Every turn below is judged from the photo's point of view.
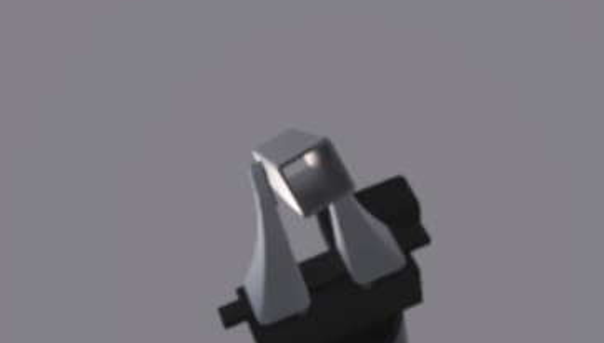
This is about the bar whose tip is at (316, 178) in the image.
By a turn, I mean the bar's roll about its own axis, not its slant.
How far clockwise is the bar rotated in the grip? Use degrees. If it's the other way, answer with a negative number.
-8.4
